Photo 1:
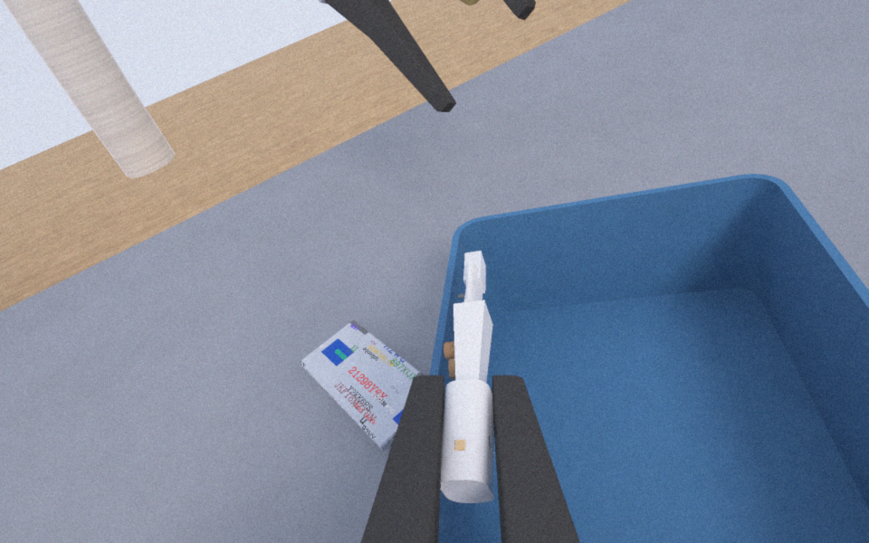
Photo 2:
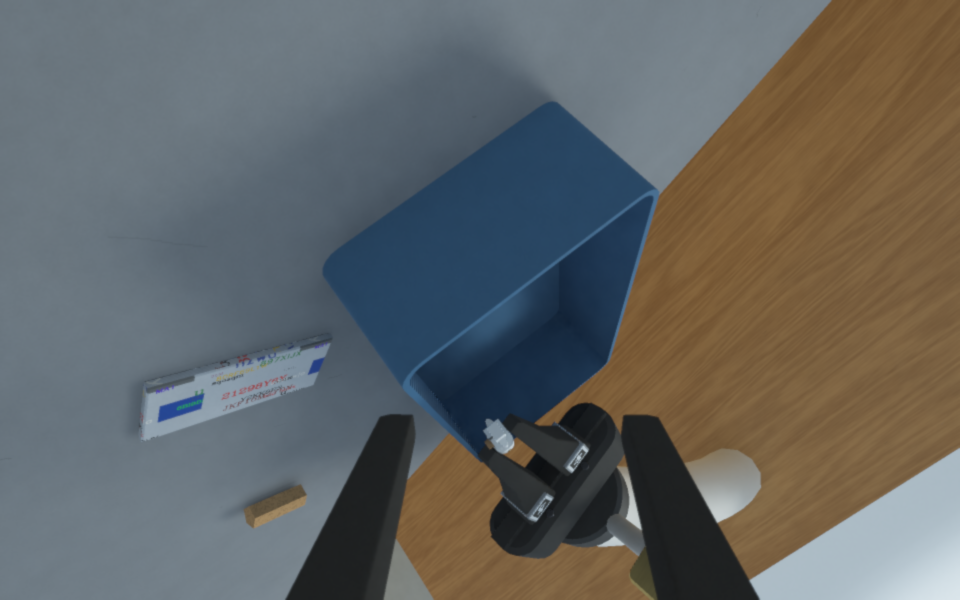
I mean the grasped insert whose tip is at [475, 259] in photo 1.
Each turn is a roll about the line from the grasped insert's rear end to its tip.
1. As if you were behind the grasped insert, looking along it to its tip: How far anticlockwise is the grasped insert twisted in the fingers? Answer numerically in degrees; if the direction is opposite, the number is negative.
+14

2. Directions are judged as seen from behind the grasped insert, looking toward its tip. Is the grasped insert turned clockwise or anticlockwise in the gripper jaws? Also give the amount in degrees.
anticlockwise, 14°

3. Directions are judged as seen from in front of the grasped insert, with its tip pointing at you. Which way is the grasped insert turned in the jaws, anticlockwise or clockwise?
clockwise

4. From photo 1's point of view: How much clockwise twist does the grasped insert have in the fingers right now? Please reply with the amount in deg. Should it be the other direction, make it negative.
-14
